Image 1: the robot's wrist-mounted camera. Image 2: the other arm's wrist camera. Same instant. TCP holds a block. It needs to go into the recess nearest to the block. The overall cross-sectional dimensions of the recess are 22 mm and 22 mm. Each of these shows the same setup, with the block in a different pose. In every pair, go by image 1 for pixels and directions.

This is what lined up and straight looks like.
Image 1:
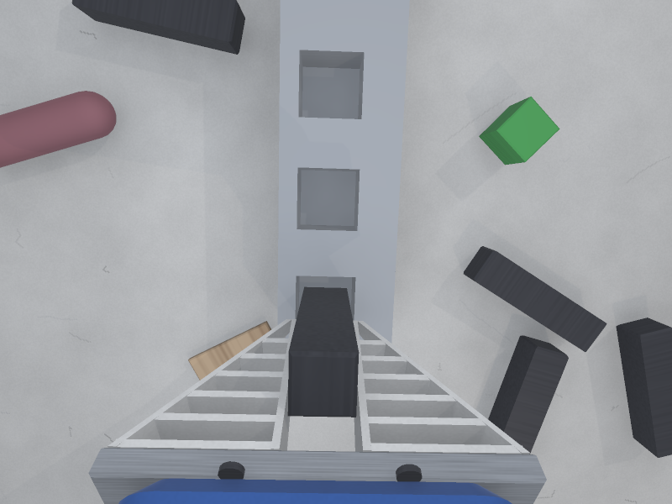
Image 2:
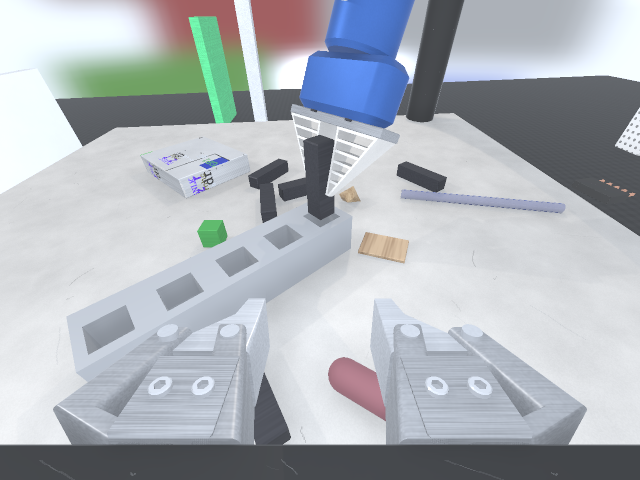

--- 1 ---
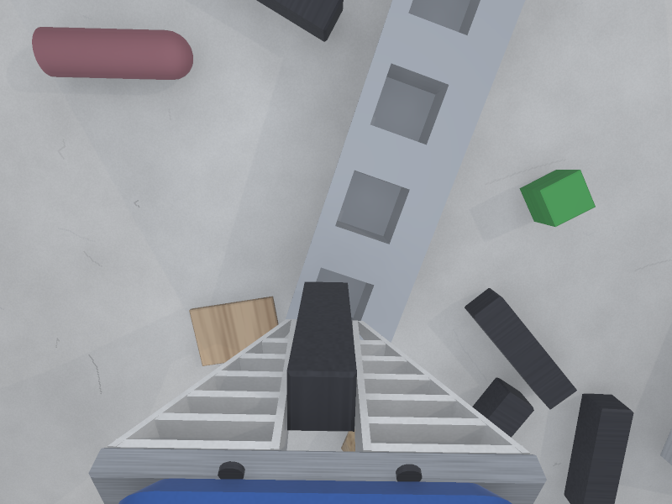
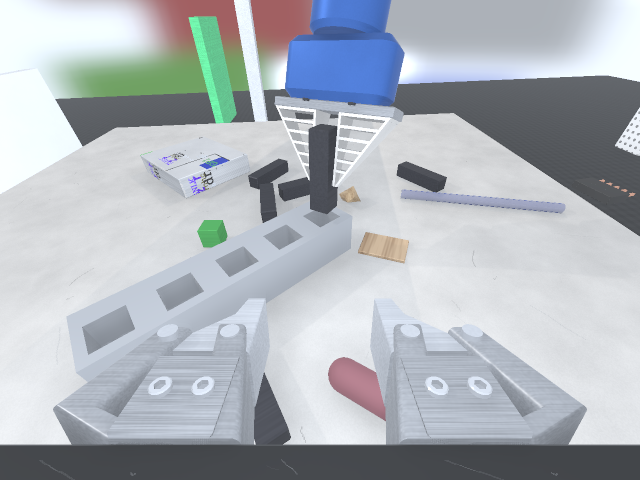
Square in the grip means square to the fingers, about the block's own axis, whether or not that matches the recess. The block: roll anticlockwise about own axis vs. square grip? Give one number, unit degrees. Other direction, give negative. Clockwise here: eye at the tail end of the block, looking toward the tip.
0

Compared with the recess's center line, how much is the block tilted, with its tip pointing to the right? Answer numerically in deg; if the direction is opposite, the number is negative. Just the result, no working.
0

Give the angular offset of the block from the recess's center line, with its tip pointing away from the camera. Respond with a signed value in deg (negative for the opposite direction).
-4
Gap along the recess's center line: 11.5 mm
